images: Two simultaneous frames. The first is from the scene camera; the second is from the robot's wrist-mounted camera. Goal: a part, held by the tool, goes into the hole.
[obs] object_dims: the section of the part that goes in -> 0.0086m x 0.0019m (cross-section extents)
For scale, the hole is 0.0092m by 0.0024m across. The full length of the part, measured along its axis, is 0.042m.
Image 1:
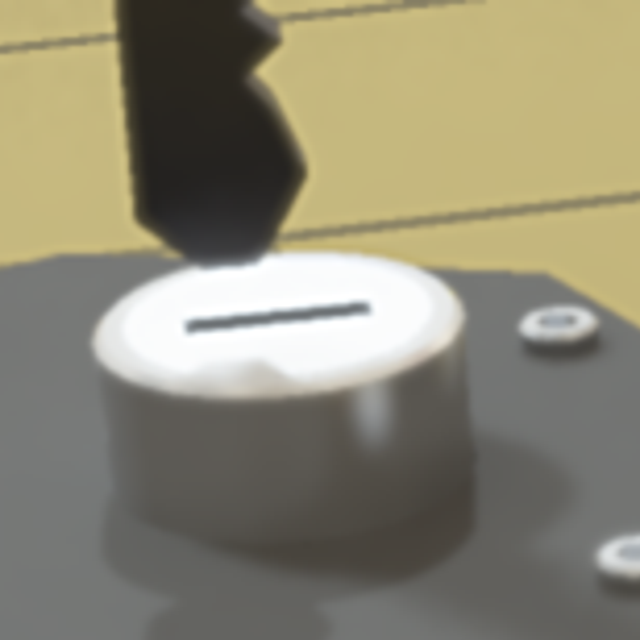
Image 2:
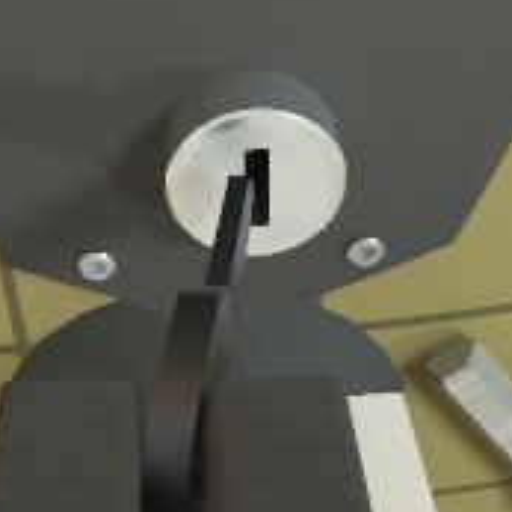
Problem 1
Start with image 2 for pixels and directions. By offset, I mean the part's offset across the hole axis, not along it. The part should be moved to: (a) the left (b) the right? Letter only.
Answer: b
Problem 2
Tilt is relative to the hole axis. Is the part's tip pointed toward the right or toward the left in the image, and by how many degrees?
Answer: Toward the right, 10°
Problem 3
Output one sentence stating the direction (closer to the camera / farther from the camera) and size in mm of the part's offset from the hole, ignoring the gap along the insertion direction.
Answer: The part is 2 mm closer to the camera.
